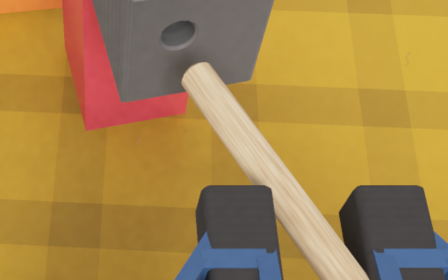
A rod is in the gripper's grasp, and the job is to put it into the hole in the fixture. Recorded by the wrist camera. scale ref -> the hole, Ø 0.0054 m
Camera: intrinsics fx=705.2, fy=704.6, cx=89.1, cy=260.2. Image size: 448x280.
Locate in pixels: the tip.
(194, 72)
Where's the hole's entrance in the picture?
(178, 35)
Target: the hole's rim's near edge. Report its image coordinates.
(175, 24)
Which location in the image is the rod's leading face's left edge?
(183, 79)
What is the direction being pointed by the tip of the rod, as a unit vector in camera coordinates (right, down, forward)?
[-0.45, -0.80, 0.40]
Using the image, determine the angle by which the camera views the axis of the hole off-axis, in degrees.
50
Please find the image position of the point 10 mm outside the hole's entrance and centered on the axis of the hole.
(196, 86)
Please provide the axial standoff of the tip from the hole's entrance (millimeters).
6.7
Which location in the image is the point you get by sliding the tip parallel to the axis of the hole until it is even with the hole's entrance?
(182, 38)
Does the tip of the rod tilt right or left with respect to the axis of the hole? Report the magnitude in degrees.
14 degrees left
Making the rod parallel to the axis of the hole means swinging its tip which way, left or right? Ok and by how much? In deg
14 degrees right
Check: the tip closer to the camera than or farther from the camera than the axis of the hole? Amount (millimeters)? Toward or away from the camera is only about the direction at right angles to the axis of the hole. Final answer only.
1.0 mm farther
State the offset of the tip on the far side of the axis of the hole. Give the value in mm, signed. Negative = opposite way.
1.0
